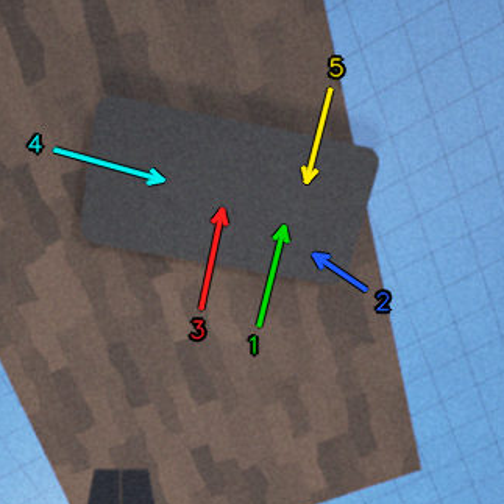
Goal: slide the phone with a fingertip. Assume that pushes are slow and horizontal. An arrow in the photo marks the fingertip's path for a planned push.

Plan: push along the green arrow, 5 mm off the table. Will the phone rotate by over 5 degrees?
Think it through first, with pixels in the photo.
The push goes from (259, 325) to (284, 227).
In the photo, it goes mostly up.
The center of mass is at (226, 197).
The push's line passes right of the center of mass.
Pushing up, right of the center of mass, turns it counterclockwise.
Answer: Yes
